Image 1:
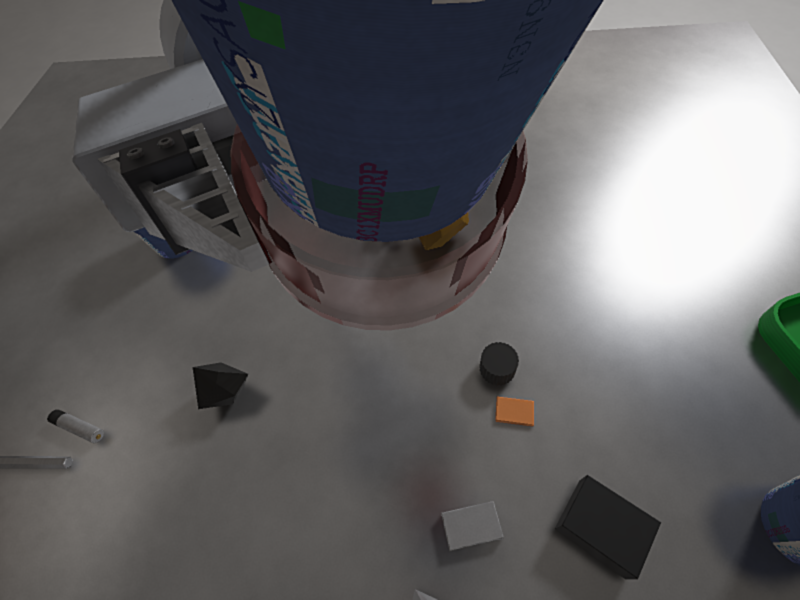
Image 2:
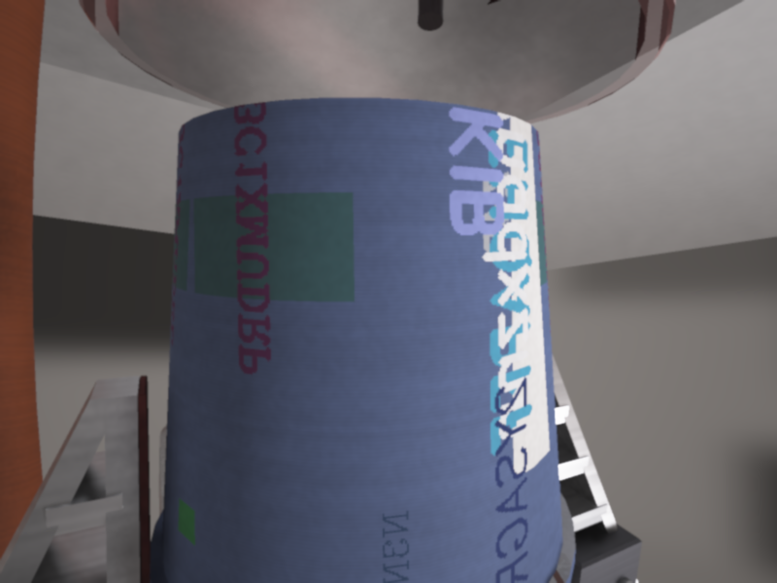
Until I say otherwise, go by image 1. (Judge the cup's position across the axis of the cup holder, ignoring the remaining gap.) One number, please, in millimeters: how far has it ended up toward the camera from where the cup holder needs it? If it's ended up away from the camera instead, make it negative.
+4.8 mm
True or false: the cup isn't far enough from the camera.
True
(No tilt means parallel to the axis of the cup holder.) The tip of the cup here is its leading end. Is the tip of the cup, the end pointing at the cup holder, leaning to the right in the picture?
No
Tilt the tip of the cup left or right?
Right
